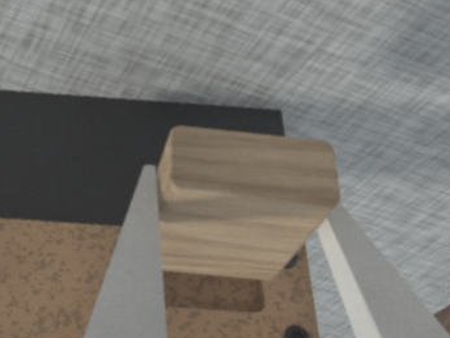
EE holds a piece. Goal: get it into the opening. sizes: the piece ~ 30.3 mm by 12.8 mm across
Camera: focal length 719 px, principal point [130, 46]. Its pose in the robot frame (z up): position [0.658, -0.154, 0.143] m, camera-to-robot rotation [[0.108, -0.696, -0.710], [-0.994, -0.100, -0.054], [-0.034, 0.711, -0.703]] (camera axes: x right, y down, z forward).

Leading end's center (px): [207, 246]
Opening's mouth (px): [196, 280]
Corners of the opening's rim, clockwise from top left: [130, 248], [260, 257], [266, 313], [128, 304]
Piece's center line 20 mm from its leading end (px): [229, 208]
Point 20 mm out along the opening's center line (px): [209, 236]
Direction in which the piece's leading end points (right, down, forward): [-0.12, 0.59, 0.80]
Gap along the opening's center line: 14 mm
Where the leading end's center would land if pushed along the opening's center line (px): [199, 275]
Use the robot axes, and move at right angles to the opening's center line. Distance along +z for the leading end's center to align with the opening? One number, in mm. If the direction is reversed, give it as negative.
+1
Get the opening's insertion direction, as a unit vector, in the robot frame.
[-1.00, -0.04, 0.00]
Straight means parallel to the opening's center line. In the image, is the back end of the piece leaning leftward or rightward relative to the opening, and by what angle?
Rightward, 6°
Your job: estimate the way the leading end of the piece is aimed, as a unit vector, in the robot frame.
[-0.99, 0.02, -0.14]
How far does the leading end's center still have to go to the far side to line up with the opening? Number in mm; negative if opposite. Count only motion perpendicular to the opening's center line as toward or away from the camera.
-1
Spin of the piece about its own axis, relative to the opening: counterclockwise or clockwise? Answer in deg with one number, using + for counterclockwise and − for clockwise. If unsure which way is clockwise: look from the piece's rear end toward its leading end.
0
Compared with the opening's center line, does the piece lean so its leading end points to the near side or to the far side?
Far side
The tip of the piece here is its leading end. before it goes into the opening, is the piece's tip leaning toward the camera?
no
